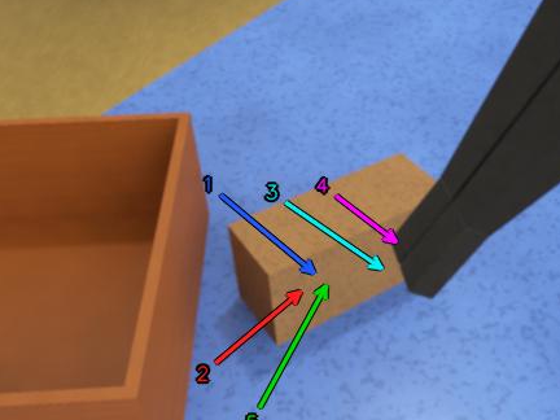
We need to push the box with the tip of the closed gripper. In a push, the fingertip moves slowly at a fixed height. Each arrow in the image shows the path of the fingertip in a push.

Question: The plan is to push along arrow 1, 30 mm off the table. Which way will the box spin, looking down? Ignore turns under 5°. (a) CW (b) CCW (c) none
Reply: b
